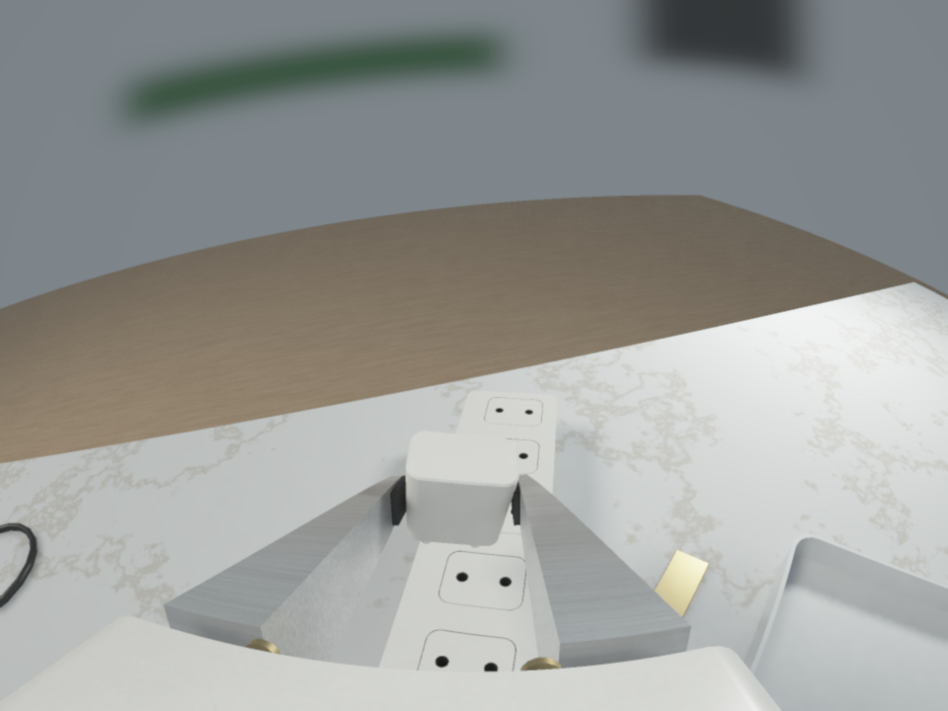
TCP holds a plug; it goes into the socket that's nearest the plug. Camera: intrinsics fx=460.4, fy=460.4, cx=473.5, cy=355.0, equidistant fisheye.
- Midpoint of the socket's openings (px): [483, 579]
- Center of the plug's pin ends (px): [450, 541]
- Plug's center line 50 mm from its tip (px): [461, 469]
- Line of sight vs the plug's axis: 27°
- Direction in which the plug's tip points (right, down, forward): [-0.11, 0.76, 0.64]
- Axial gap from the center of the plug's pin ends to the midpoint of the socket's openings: 29 mm
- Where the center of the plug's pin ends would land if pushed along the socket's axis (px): [455, 580]
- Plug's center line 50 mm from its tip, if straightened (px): [438, 446]
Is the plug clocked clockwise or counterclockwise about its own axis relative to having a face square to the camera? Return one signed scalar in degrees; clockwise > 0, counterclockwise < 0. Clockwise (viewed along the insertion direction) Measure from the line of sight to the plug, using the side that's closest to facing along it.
-5
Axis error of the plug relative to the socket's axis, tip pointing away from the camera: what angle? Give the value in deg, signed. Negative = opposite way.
+11
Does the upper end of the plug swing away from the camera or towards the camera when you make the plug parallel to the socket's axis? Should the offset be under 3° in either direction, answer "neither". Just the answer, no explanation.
Away
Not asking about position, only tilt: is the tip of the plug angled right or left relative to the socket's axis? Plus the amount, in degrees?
Left, 8°
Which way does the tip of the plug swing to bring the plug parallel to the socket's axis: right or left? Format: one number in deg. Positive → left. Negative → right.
-8
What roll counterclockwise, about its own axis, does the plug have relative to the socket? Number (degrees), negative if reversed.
+9
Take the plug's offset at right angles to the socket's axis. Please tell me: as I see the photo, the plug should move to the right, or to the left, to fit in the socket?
To the right
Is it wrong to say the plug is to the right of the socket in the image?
Yes
